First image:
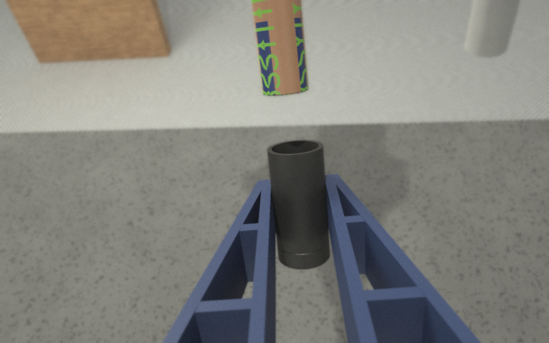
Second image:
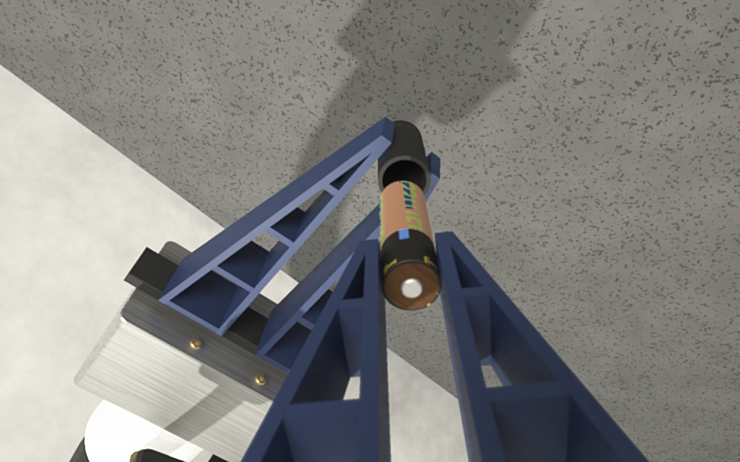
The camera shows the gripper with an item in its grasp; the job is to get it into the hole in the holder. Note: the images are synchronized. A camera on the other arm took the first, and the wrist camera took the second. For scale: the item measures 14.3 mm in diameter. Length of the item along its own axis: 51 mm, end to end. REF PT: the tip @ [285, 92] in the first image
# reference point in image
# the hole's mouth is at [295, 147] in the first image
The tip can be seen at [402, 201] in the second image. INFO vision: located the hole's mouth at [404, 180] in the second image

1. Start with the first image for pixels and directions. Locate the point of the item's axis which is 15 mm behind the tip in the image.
[280, 41]
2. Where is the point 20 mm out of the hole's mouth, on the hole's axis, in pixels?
[289, 83]
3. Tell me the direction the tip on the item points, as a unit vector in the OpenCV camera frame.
[0.11, 0.95, 0.29]
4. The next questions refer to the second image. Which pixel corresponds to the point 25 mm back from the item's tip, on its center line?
[406, 238]
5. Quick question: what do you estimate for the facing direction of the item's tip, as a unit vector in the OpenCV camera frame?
[0.00, -0.45, 0.89]
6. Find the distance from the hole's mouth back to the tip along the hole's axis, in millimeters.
17.6
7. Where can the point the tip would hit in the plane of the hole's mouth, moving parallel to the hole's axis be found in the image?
[399, 179]
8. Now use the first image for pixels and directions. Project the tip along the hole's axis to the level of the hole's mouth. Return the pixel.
[290, 147]
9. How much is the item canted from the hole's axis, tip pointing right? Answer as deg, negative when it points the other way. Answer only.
+1
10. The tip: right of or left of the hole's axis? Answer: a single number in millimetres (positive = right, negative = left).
-1.4
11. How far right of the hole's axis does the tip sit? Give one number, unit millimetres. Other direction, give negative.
-1.4
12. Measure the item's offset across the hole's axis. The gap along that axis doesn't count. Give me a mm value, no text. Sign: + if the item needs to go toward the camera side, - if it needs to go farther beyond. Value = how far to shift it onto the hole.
-0.6
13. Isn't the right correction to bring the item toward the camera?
No
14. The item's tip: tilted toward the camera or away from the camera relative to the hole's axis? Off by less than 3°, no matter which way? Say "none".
none
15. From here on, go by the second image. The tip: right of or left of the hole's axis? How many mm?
1.4 mm left
